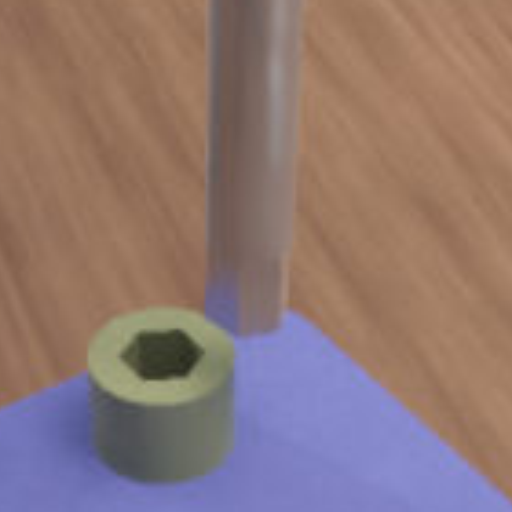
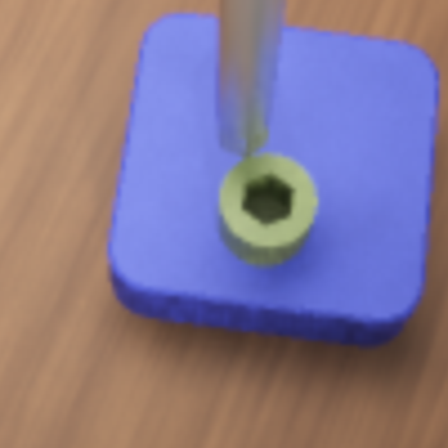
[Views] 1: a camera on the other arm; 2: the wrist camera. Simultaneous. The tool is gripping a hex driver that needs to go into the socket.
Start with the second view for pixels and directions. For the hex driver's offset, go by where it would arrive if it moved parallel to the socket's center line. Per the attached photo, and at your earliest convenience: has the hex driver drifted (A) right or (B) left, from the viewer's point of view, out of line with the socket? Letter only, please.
B

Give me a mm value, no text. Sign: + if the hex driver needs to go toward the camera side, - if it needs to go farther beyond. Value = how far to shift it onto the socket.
7.3

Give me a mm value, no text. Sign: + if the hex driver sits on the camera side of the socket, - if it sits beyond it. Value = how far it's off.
-7.3

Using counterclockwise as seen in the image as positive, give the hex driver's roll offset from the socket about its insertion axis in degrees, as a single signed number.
12

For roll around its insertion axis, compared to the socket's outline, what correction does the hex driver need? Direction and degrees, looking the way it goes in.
Clockwise 12°
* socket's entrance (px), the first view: (162, 354)
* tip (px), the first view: (246, 316)
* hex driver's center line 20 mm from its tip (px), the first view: (251, 153)
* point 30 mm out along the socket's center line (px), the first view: (155, 118)
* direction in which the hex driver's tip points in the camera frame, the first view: [-0.05, 0.79, 0.62]
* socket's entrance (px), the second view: (268, 199)
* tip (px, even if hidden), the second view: (241, 134)
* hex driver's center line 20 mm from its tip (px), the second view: (245, 85)
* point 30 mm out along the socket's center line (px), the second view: (282, 133)
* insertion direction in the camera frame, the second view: [-0.04, 0.41, 0.91]
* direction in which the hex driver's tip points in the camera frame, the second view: [-0.02, 0.41, 0.91]
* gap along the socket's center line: 7.8 mm
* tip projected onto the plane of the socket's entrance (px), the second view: (239, 150)
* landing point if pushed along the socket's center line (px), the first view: (246, 373)
